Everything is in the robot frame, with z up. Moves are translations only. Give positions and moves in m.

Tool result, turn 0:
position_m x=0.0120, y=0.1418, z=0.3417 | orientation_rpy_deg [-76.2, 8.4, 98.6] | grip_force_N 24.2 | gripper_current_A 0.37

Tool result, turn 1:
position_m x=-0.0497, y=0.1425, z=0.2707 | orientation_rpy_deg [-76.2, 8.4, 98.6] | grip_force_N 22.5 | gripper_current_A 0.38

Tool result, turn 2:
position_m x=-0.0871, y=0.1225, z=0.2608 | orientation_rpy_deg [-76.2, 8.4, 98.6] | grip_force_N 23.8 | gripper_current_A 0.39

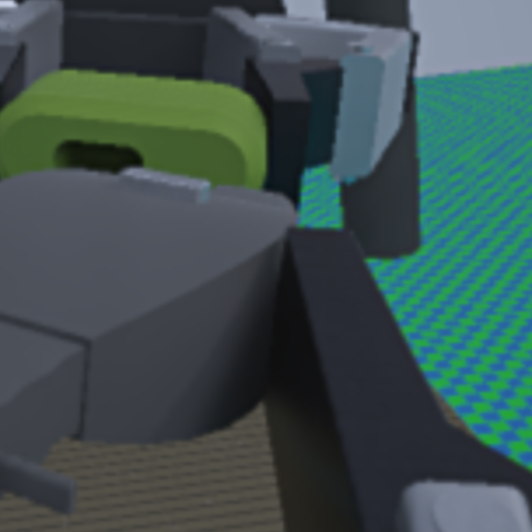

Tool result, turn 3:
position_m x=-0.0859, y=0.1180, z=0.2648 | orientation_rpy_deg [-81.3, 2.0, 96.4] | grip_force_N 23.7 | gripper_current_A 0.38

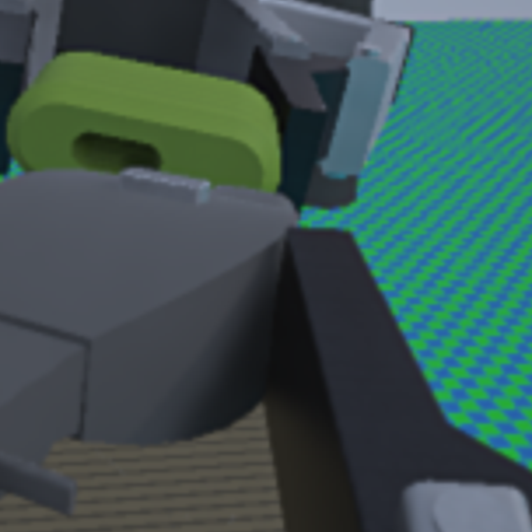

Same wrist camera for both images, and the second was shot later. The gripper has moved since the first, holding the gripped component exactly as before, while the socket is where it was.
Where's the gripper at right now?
x=-0.0859, y=0.1180, z=0.2648
